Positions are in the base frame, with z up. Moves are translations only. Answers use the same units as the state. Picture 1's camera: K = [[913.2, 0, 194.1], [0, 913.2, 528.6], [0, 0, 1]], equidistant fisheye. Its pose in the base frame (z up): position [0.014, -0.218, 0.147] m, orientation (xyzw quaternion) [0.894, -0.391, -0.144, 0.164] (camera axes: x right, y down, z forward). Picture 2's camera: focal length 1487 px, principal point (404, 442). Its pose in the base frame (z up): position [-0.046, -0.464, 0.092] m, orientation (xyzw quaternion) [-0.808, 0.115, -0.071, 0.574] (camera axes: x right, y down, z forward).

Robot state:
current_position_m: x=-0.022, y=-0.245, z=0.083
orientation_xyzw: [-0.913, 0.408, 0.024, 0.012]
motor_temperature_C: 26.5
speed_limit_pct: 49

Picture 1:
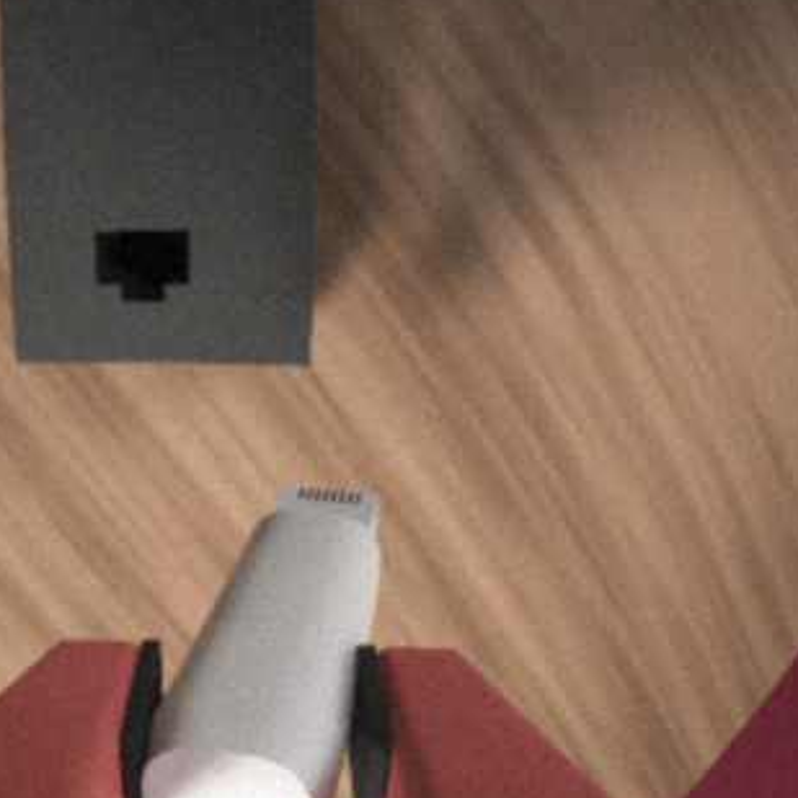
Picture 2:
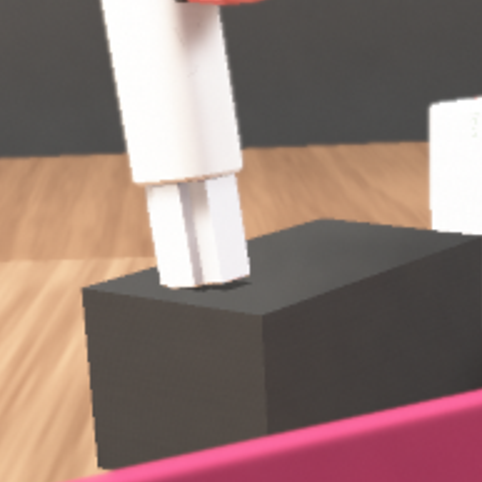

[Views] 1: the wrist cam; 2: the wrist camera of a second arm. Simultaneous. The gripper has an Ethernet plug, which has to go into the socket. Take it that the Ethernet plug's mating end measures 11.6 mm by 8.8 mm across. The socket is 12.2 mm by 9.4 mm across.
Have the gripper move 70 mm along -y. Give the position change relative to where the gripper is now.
x=0.000, y=-0.070, z=0.000
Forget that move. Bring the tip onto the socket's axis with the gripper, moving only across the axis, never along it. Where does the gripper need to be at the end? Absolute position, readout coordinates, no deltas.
x=-0.016, y=-0.206, z=0.083
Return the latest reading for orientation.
[-0.913, 0.408, 0.024, 0.012]
